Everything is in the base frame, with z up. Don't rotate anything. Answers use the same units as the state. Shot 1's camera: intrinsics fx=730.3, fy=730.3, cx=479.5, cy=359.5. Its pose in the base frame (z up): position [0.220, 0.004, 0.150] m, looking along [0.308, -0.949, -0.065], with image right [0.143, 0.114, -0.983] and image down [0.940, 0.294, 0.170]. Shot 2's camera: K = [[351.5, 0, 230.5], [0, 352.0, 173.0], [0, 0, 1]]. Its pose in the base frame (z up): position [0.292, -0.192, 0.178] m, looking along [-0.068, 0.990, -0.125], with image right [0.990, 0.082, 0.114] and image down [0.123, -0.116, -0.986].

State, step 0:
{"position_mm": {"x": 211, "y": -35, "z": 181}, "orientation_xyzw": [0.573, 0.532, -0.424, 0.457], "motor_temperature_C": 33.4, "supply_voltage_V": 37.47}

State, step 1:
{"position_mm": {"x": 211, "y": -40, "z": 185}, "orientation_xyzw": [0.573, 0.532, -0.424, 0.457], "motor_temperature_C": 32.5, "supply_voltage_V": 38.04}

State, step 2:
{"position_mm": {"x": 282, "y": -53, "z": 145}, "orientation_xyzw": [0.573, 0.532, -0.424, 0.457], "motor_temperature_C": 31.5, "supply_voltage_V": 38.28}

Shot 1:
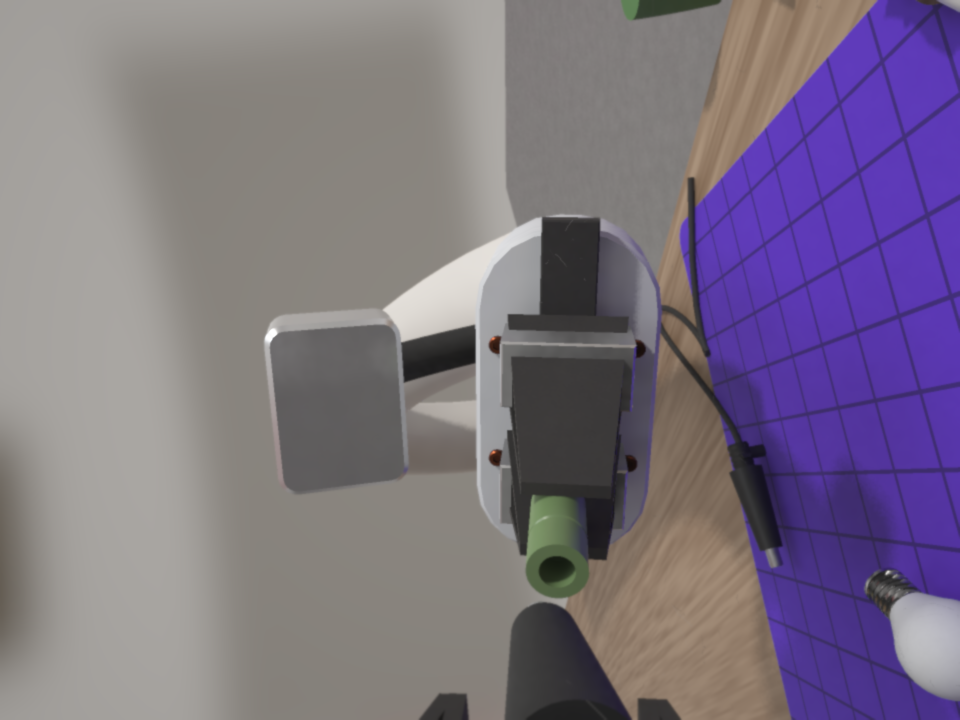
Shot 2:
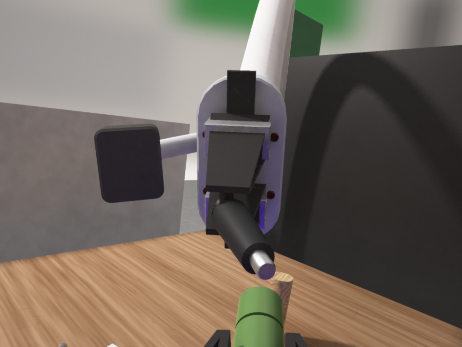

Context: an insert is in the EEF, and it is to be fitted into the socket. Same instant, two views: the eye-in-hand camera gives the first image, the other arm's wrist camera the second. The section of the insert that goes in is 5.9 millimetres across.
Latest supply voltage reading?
38.28 V
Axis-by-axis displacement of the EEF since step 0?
{"x": 71, "y": -18, "z": -36}
